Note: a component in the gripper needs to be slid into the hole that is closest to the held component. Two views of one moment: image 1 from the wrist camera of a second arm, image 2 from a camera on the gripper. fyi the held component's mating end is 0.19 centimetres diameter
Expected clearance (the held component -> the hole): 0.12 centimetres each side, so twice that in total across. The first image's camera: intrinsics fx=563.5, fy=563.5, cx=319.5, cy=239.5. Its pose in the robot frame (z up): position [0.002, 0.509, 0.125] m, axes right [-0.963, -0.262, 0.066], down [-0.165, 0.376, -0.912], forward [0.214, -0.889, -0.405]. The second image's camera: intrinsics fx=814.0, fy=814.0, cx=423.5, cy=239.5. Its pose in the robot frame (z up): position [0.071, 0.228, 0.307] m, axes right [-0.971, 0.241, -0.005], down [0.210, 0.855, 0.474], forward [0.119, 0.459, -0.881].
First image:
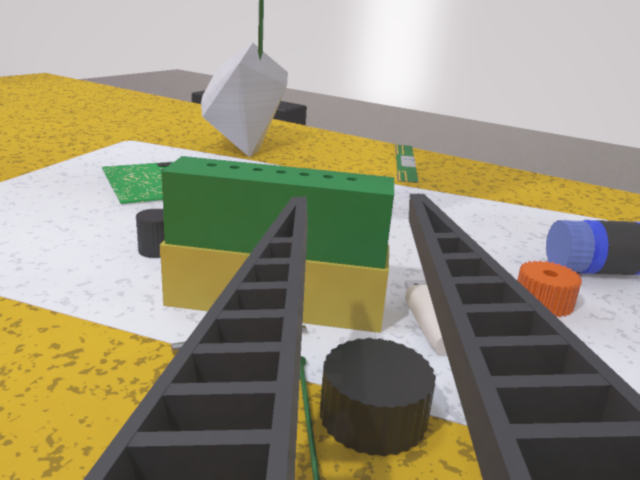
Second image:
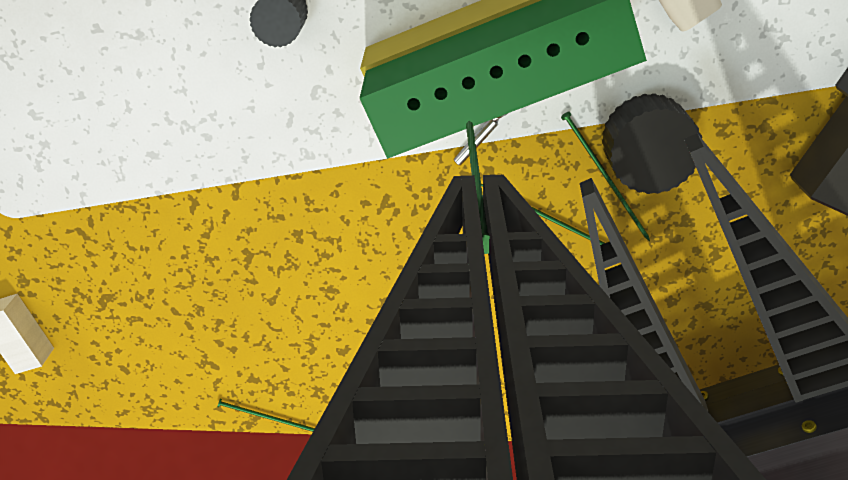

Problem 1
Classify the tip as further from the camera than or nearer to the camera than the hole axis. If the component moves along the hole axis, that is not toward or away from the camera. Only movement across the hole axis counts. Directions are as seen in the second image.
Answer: Nearer
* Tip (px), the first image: [260, 60]
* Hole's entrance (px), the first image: [257, 169]
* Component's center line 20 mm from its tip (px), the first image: [261, 1]
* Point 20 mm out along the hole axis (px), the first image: [259, 118]
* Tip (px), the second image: [469, 121]
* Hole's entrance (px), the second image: [468, 83]
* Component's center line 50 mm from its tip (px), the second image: [479, 201]
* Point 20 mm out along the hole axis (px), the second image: [471, 103]
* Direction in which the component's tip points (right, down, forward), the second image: [0.01, -0.47, 0.88]
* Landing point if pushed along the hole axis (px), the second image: [463, 75]
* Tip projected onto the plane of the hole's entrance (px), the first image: [257, 167]
